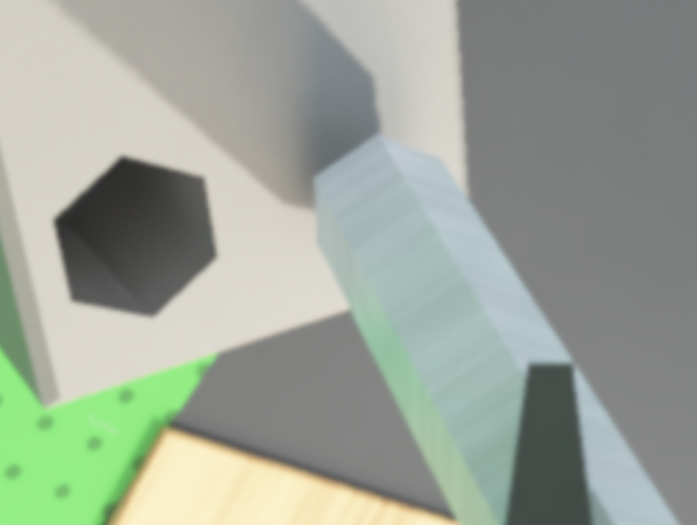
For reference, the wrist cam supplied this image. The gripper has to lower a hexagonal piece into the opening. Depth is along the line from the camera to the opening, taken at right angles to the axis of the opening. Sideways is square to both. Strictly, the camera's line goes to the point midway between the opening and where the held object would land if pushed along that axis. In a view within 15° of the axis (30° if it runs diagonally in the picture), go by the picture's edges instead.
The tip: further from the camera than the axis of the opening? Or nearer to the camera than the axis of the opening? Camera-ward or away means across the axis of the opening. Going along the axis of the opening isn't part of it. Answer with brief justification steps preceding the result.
Tip at (378, 200), opening at (138, 239)
Gap along the axis ≈ 5.8 mm
Pushed straight in, it lands at (355, 183)
Its miss has a component of 126.4 px further from the camera
Scale that way ≈ 7.53 px/mm
Offset = 126.4 / 7.53 = 16.8 mm
So: Further

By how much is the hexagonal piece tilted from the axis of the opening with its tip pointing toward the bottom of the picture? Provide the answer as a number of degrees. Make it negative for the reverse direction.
-14

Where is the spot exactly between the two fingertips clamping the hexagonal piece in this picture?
(550, 474)

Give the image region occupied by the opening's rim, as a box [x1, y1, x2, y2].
[54, 157, 216, 316]

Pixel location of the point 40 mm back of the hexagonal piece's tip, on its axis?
(498, 409)

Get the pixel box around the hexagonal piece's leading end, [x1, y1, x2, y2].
[314, 137, 441, 261]

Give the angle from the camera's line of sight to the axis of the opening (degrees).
31 degrees

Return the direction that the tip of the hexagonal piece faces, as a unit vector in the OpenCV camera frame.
[-0.37, -0.62, 0.69]
